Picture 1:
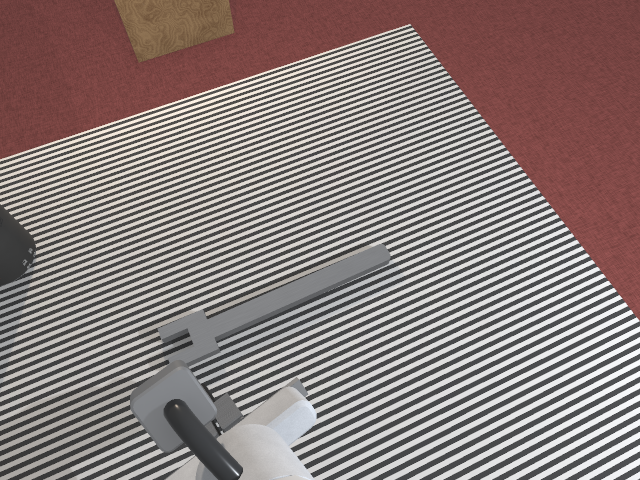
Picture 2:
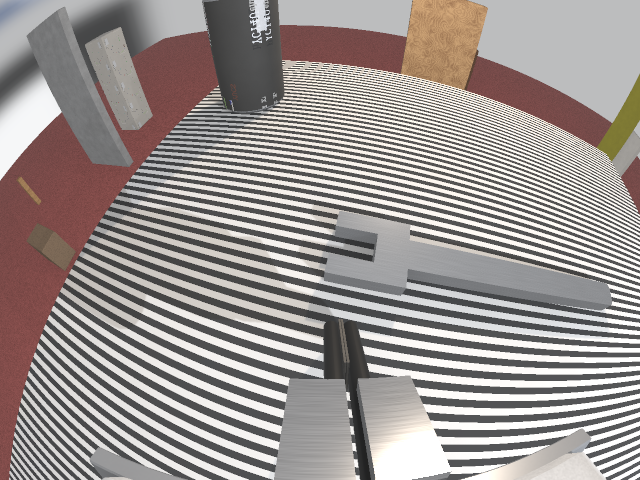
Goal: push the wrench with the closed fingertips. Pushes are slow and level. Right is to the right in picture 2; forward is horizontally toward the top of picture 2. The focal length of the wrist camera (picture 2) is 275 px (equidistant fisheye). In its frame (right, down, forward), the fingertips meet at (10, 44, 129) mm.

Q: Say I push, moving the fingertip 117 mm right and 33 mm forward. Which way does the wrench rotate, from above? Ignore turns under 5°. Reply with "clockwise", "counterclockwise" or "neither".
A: neither
